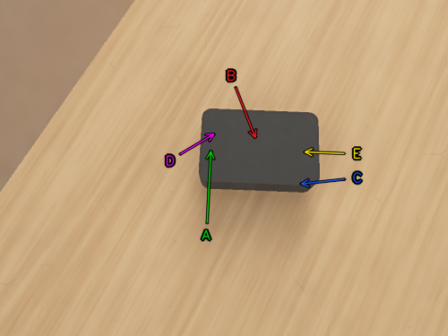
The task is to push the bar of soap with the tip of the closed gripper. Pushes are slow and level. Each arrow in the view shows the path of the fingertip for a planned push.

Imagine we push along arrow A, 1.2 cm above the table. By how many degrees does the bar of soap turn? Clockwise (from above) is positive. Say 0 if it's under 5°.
25
